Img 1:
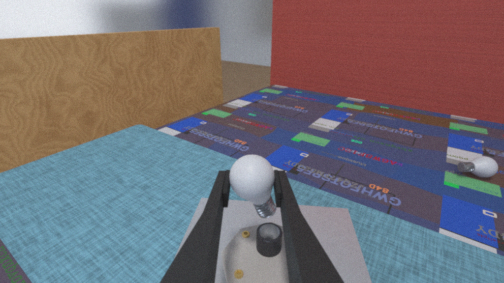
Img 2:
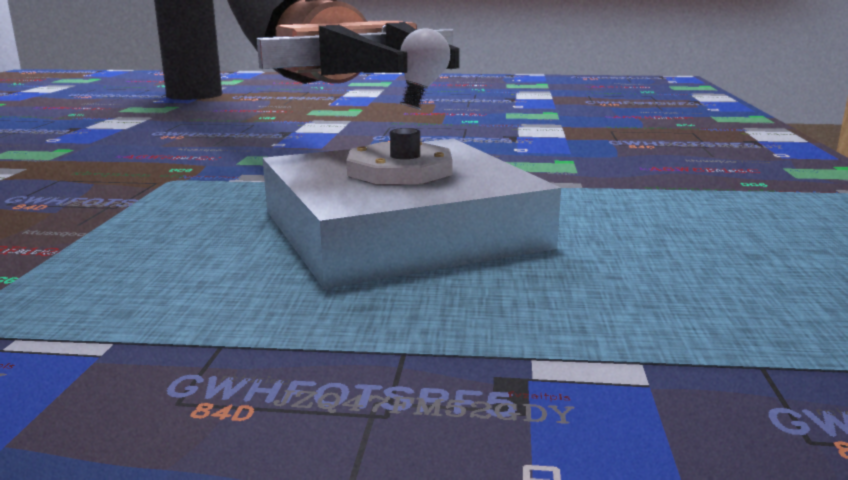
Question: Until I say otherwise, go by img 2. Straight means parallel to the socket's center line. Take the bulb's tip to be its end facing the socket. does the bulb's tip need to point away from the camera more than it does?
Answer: yes

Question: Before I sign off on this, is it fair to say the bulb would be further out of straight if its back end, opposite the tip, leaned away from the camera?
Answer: Yes

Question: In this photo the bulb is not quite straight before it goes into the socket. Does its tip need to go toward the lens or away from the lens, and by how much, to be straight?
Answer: Away from the lens, 11°

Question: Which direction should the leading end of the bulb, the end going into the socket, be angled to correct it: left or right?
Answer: right

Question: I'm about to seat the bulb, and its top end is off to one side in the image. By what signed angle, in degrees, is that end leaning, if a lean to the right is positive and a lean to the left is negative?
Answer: 17°

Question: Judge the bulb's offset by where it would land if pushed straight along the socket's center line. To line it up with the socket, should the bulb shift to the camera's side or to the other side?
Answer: the other side

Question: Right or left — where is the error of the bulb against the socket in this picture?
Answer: Right

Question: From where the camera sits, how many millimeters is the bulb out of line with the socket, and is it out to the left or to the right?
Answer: 3 mm, to the right
